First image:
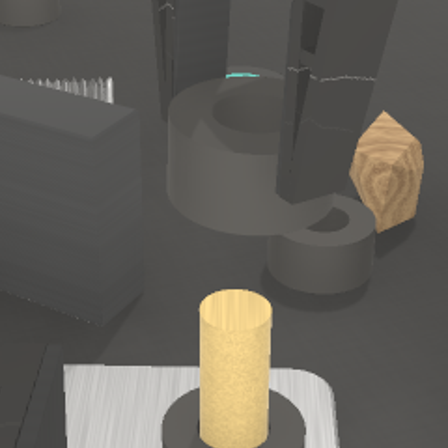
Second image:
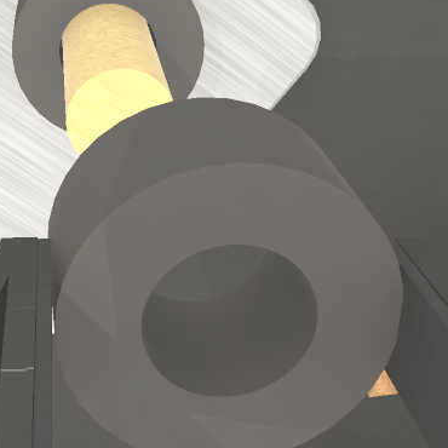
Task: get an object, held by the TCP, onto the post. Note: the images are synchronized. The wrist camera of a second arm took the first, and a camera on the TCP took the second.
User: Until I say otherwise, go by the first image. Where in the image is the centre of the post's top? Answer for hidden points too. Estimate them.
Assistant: (235, 309)

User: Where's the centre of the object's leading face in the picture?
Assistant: (251, 191)

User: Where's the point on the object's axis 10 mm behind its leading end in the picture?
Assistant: (254, 138)

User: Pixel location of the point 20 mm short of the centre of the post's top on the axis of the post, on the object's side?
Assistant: (236, 213)

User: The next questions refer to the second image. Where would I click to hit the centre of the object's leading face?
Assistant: (196, 236)

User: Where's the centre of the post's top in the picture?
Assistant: (121, 121)

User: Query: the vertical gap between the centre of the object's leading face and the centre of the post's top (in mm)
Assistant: 27

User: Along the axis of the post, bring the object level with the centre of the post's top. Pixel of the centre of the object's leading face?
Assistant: (164, 128)

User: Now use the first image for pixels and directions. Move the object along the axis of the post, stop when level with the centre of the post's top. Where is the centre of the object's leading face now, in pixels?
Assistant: (248, 324)

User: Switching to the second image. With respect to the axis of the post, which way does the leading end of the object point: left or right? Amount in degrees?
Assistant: 2° left

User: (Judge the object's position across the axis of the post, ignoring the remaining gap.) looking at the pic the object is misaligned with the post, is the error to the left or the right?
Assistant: to the right

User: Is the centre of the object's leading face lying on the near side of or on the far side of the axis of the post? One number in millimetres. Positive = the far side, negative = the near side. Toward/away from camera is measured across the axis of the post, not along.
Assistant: 2

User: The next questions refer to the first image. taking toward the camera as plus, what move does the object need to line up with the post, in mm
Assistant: -5 mm

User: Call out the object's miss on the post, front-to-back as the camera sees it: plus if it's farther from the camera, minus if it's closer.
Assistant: -5 mm
